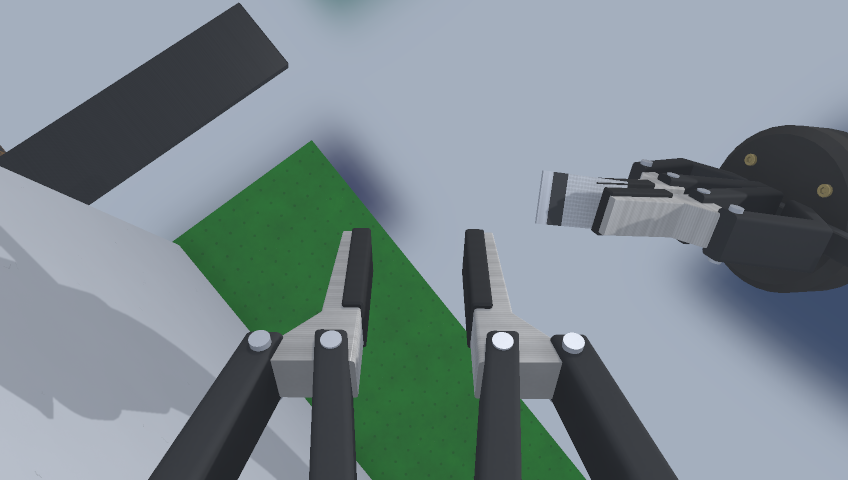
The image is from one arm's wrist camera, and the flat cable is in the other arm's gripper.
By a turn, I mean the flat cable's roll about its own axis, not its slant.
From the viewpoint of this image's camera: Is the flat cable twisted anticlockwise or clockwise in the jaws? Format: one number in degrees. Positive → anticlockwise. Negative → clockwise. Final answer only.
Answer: +18.5
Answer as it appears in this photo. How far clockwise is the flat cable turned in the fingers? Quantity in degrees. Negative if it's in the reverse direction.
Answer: -18.5
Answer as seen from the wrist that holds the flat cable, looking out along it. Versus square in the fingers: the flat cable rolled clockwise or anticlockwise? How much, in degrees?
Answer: 18.5° clockwise
